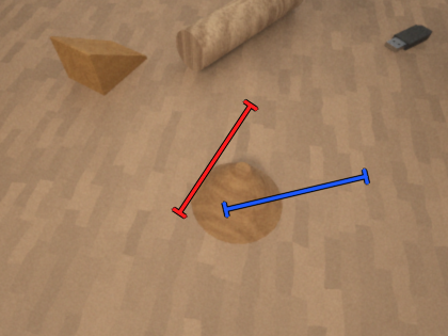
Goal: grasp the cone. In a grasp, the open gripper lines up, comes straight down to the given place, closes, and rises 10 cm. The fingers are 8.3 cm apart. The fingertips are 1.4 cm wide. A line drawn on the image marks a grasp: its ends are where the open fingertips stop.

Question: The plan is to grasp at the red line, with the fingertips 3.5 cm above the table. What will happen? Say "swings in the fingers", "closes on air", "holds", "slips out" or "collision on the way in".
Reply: closes on air
